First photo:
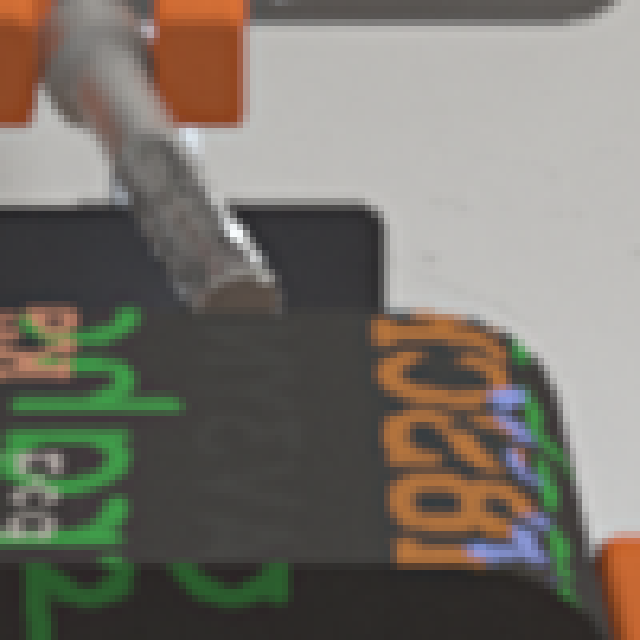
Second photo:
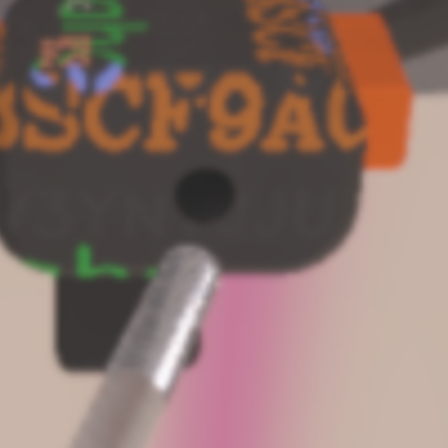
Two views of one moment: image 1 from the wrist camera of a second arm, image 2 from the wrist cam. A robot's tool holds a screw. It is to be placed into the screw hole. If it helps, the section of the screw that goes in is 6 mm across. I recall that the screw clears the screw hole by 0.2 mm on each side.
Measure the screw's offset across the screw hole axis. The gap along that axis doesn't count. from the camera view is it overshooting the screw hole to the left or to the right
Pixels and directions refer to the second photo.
to the left

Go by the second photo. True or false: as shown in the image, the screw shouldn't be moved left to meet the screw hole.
True

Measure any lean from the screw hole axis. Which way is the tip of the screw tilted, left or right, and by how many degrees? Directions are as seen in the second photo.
Right, 17 degrees

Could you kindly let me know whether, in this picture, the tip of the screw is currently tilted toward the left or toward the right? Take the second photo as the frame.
The tip is tilted toward the right.

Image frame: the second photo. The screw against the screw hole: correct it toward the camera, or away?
away

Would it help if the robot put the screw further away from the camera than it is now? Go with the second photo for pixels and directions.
Yes
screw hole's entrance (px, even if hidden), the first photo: x=280, y=446
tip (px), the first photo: x=238, y=310
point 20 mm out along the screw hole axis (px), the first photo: x=275, y=284
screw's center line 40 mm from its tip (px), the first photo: x=91, y=56
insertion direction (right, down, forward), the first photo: [0.00, 0.56, -0.83]
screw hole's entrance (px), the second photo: x=204, y=195
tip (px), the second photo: x=190, y=273
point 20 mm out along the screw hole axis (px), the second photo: x=218, y=291
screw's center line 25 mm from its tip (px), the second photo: x=120, y=422
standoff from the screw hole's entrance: 18 mm
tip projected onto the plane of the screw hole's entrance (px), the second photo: x=180, y=189
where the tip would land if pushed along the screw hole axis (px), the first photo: x=238, y=455

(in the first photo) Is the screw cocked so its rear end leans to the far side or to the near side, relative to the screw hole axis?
near side
